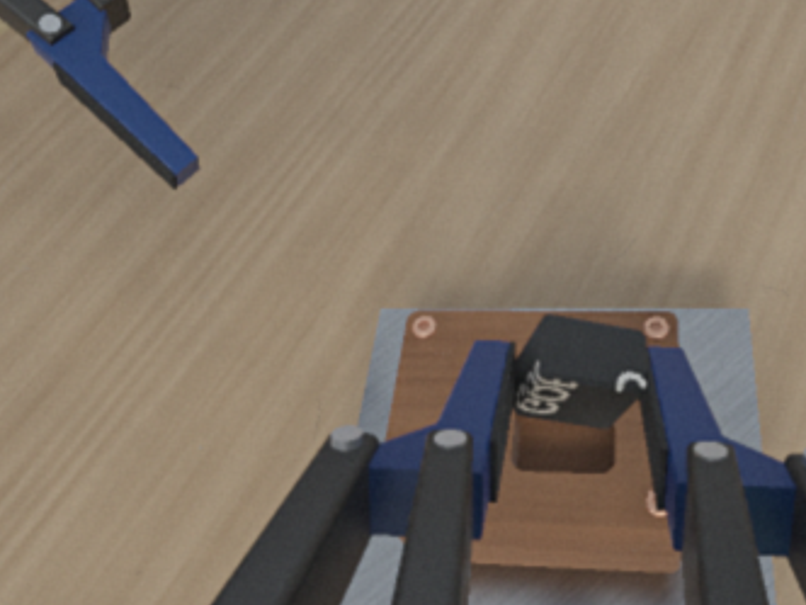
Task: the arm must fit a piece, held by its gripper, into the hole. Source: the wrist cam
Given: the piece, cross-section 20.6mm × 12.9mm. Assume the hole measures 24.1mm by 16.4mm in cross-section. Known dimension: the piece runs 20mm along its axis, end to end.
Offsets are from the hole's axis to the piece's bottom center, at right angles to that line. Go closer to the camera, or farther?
Farther.
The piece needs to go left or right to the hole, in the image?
Left
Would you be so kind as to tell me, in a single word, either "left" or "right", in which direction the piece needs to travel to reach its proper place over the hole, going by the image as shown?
left
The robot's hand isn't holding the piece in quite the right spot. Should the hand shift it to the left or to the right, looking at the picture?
It should shift it to the left.
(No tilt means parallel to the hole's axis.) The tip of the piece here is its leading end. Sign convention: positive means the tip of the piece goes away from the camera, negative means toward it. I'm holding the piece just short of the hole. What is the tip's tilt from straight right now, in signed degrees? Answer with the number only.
6
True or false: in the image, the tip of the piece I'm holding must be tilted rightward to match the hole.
True
